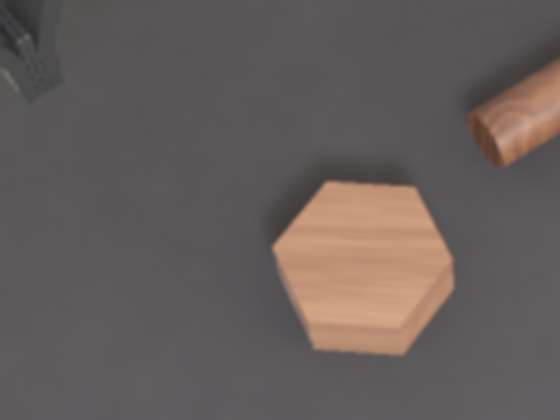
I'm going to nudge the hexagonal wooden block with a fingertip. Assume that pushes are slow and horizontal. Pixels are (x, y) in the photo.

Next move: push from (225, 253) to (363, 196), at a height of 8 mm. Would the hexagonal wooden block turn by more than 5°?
Yes
